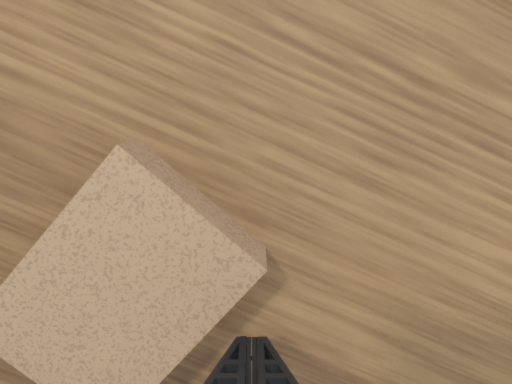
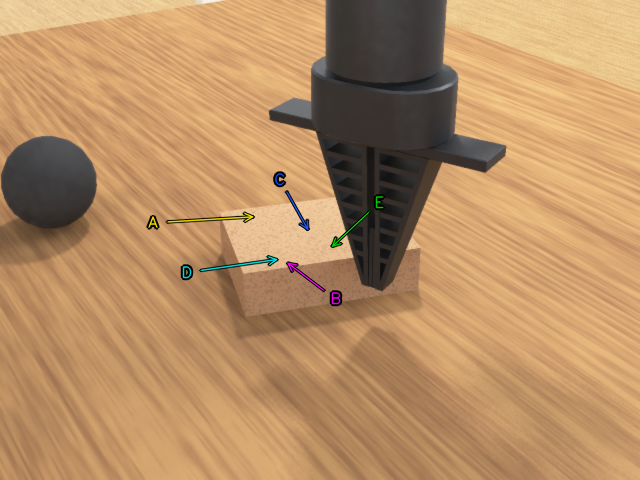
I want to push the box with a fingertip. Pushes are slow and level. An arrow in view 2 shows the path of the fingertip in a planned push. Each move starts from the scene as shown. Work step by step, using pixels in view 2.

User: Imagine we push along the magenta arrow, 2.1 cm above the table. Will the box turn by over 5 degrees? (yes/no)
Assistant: Center of mass: [316, 249]
Path: [323, 290] to [288, 263]
Looking along the push, its line passes 2.9 cm left of the center of mass.
Pushing on the left turns it clockwise.
Answer: yes

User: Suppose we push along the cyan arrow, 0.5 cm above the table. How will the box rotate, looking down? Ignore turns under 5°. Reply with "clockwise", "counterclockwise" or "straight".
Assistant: Center of mass: [316, 249]
Path: [200, 270] to [276, 259]
Looking along the push, its line passes 1.1 cm left of the center of mass.
Pushing on the left turns it clockwise.
Answer: clockwise

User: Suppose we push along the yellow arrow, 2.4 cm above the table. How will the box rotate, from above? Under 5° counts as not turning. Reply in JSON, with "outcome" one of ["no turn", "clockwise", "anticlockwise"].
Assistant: Center of mass: [316, 249]
Path: [167, 221] to [252, 216]
Looking along the push, its line passes 2.9 cm left of the center of mass.
Pushing on the left turns it clockwise.
Answer: {"outcome": "clockwise"}

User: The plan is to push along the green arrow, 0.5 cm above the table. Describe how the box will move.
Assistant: Center of mass: [316, 249]
Path: [368, 212] to [332, 246]
Looking along the push, its line passes 0.1 cm right of the center of mass.
The fingertip meets that side 44° from head-on, so it slides along it, and the force ends up left of the center of mass.
That turns it clockwise.
Answer: It slides, and turns clockwise by about 10° (seen from above).
